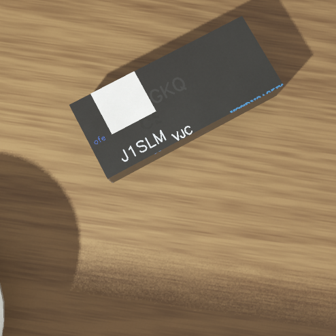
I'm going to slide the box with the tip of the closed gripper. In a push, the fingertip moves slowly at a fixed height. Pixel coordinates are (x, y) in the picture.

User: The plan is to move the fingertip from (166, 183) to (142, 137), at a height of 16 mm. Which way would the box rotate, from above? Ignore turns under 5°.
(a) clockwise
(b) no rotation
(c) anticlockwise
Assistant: a
